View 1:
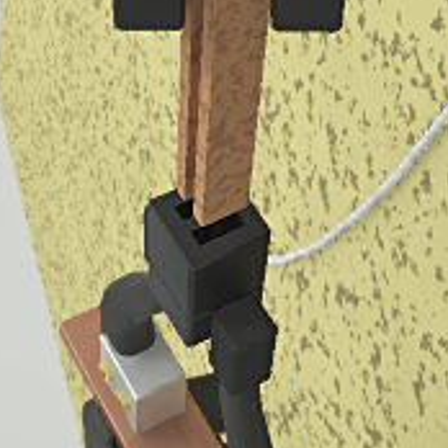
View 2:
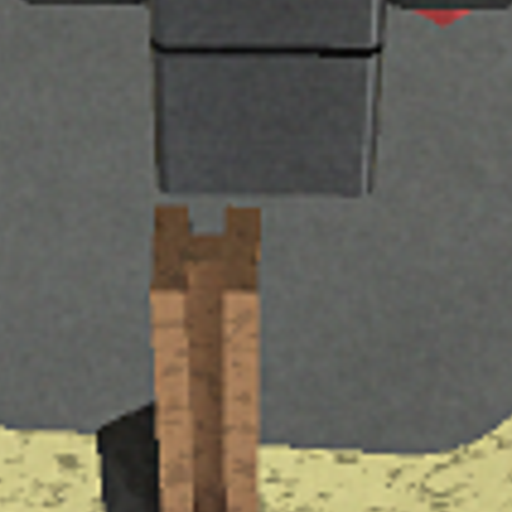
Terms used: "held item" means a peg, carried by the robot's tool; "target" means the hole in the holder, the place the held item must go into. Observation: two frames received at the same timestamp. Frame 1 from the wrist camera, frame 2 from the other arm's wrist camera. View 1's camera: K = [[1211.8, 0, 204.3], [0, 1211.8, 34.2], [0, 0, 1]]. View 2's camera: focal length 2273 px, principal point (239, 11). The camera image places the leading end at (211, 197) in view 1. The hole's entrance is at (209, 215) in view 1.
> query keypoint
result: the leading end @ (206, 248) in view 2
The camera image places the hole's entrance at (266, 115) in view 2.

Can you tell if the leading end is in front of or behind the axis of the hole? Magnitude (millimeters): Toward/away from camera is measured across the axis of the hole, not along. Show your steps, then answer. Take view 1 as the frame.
View 1: leading end at (211, 197), hole at (209, 215)
View 2: leading end at (206, 248), hole at (266, 115)
Let g be the gap along the axis, d the offset away from view 1's camera, and s the offset to the right in view 1
s ≈ 0.2 mm
In view 1 it looks 2.7 mm out along the axis: 0.57 g + 0.82 d = 2.7
In view 2 it looks 9.4 mm out along the axis: 0.64 g - 0.42 d - 0.64 s = 9.4
Solving: g = 11.7 mm, d = -4.8 mm
Final answer: 4.8 mm in front

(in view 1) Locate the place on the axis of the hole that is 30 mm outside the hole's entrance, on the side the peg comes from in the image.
(218, 86)

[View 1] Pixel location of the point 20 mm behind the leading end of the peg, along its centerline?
(218, 106)

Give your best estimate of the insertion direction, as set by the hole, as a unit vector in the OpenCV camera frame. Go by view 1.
[-0.04, 0.68, 0.73]

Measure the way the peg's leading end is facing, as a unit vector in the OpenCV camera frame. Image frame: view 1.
[-0.04, 0.68, 0.73]

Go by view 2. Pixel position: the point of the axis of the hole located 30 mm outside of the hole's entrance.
(263, 366)

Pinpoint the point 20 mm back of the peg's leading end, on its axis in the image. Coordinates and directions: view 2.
(209, 404)

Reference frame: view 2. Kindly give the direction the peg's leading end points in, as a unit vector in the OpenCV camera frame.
[0.00, -0.67, -0.74]

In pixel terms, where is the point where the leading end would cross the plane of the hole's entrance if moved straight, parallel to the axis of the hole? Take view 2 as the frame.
(203, 143)

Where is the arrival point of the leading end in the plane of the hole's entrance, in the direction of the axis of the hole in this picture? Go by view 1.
(208, 243)

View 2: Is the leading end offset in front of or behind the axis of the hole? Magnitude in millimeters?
2.4 mm in front
